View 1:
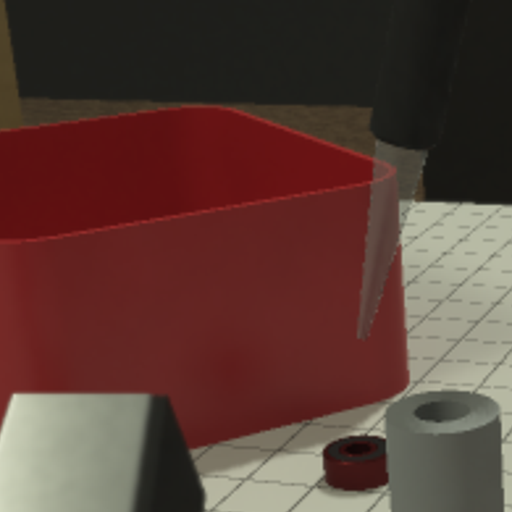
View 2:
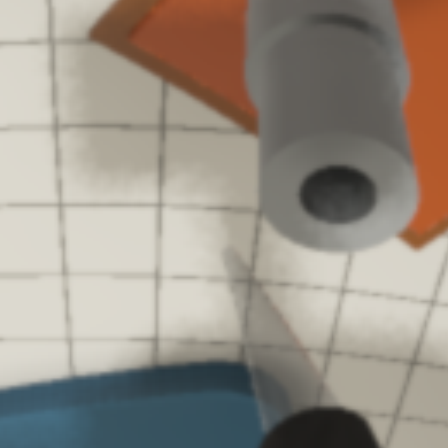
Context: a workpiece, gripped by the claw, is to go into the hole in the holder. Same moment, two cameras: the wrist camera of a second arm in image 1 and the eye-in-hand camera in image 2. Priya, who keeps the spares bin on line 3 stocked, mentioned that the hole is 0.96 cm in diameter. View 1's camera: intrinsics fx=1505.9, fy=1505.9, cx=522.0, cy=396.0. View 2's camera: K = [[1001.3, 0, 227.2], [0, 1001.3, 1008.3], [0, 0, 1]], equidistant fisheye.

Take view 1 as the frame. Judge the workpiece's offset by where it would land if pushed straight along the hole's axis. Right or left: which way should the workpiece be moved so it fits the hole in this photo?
right

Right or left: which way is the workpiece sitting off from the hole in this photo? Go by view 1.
left

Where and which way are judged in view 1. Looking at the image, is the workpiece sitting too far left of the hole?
Yes

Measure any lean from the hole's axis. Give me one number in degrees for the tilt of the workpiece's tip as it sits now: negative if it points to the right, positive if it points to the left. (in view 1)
+14.9°

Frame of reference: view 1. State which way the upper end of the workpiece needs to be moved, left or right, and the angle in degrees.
Left, 14.9 degrees

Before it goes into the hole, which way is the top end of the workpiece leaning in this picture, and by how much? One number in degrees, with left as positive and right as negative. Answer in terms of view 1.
-14.9°

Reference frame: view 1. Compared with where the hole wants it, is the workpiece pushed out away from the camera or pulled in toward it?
Pushed out

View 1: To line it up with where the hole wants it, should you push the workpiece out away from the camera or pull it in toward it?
Pull in

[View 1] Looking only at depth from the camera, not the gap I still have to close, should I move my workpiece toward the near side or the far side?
Toward the near side.

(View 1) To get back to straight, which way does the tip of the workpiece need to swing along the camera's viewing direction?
Toward the camera

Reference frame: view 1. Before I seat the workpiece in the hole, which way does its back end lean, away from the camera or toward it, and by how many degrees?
Toward the camera, by 2.5 degrees.
